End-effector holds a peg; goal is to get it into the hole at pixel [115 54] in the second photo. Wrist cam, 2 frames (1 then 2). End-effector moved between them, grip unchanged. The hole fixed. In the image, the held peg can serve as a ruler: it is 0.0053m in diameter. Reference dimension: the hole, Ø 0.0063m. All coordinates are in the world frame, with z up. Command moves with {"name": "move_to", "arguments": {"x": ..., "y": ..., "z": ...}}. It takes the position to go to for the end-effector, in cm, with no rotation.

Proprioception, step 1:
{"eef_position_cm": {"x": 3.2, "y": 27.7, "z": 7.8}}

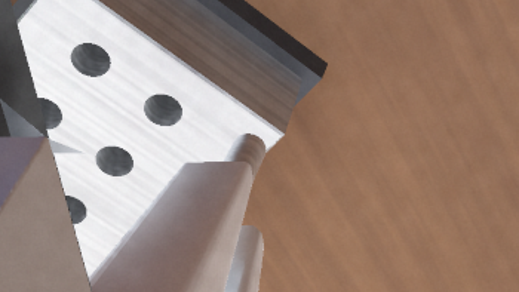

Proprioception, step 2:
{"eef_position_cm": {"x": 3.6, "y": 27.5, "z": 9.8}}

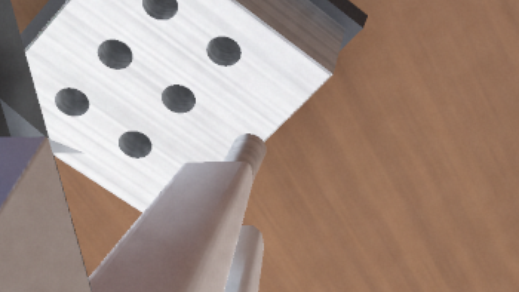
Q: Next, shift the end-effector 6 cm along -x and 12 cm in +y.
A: {"name": "move_to", "arguments": {"x": -2.4, "y": 39.5, "z": 9.8}}
